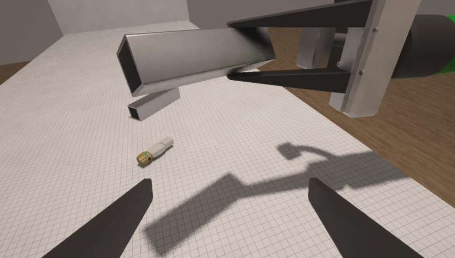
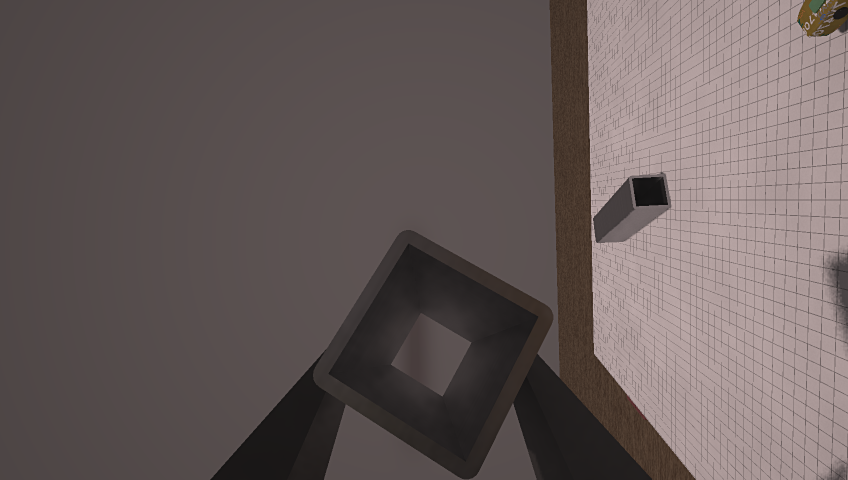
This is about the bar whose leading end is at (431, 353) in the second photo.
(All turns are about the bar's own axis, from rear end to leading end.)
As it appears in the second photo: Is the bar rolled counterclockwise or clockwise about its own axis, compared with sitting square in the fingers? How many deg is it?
31° clockwise
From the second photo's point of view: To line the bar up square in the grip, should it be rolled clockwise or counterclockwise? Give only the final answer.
Counterclockwise
